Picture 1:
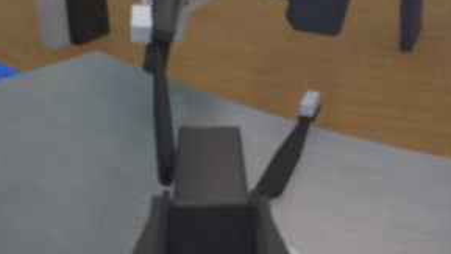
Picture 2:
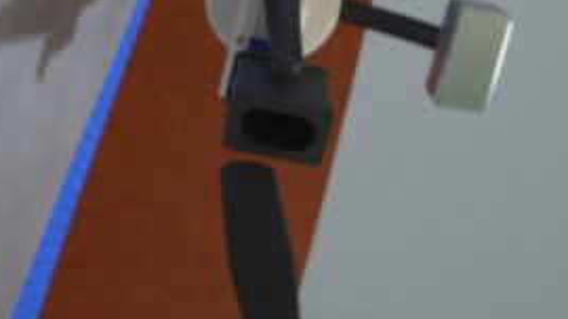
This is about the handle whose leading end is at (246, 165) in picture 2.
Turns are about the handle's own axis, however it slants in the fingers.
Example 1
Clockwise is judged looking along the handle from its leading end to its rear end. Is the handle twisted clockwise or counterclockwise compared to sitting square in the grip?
counterclockwise

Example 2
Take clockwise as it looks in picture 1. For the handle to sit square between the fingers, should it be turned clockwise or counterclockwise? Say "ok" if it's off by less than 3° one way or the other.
clockwise
